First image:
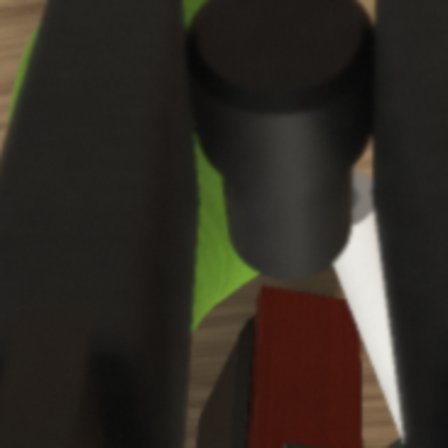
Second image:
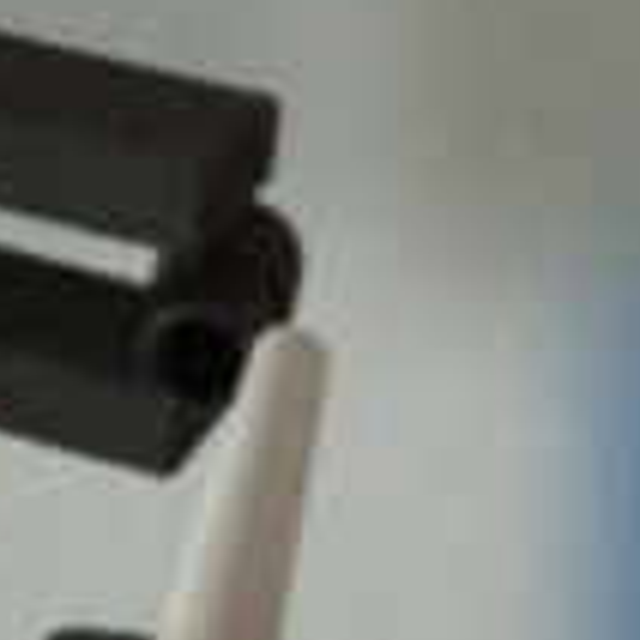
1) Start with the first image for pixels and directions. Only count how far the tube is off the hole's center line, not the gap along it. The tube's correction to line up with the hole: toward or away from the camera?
Toward

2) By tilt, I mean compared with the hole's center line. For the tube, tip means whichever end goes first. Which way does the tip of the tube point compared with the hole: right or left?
Left

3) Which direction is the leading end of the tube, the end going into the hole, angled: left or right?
left

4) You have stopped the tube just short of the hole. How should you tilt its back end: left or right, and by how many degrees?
Left, 11°

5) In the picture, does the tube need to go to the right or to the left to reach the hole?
It needs to go to the left.

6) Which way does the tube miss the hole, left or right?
right
